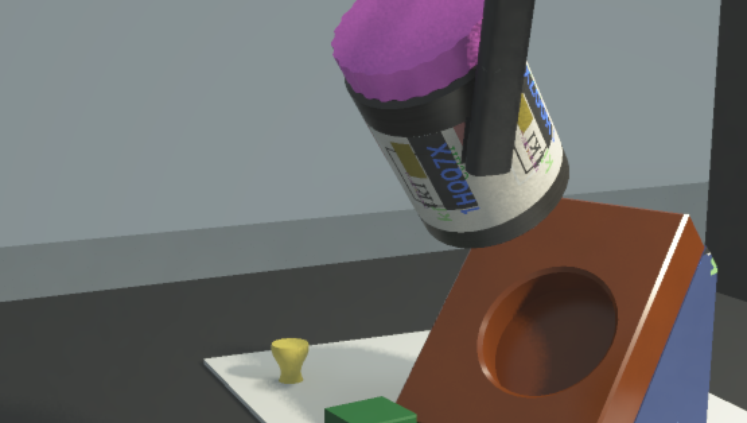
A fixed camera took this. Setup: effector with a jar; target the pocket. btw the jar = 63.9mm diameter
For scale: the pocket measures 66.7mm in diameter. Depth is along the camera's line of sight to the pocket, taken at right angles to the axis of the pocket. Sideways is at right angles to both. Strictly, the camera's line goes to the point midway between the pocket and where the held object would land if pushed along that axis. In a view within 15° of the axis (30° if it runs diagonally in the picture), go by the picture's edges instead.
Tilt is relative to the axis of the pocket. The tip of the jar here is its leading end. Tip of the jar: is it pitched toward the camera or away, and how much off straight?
Toward, 5°
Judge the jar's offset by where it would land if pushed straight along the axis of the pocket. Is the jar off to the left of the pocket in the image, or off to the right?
It's off to the right.
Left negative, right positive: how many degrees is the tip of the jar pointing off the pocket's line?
-6°
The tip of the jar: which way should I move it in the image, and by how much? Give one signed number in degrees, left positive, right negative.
-6°
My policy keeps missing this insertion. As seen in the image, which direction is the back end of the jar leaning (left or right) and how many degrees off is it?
Right, 6 degrees
